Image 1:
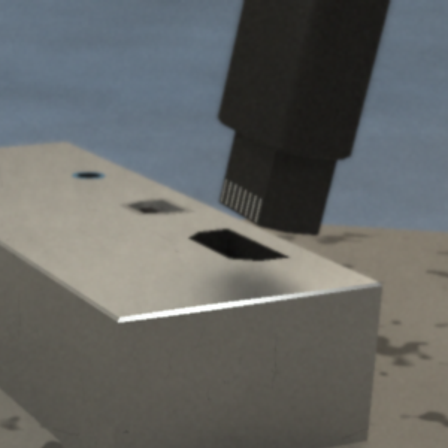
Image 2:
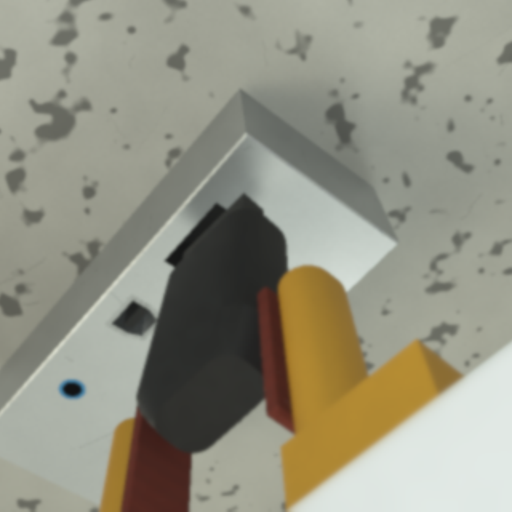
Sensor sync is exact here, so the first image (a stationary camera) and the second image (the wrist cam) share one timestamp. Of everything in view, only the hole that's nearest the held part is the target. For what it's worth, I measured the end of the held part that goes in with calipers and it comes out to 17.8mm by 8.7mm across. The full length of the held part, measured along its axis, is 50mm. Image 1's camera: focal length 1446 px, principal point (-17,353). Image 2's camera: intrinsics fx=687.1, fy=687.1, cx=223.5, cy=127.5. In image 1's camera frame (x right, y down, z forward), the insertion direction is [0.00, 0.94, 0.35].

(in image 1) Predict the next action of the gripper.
Tilt the held part's rear end 9.3° to the left and 2.3° nearer to the camera, pivoting on its tip. Roll it 3.3° anticlockwise, as seen from its rear end. Shift the held part 0.41 cm to the left and 0.63 cm further from the camera. Then slide it straight in.
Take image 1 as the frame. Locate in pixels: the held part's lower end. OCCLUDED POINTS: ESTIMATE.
(262,216)
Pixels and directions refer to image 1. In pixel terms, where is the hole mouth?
(233,245)
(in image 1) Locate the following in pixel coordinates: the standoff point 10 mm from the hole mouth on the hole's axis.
(237,182)
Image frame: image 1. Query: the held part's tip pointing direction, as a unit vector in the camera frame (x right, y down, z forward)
[-0.17, 0.93, 0.33]
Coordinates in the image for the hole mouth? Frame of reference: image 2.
(206,243)
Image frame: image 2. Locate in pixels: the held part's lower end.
(229,236)
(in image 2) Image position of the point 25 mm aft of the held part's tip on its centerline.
(222,302)
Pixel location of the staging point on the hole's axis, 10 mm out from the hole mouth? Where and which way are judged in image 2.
(206,272)
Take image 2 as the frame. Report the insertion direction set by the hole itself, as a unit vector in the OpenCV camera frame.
[-0.03, -0.41, 0.91]
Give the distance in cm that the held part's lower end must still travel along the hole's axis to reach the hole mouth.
0.64 cm
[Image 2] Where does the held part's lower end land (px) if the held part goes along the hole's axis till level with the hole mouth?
(228,218)
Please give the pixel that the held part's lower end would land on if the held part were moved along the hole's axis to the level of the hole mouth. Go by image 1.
(260,257)
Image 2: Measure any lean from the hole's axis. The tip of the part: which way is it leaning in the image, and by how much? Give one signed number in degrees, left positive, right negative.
-4.9°
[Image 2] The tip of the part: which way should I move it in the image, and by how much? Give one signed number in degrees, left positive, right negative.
4.9°
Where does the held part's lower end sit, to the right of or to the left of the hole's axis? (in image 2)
right
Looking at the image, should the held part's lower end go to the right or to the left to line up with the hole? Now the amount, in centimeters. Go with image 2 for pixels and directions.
0.48 cm left
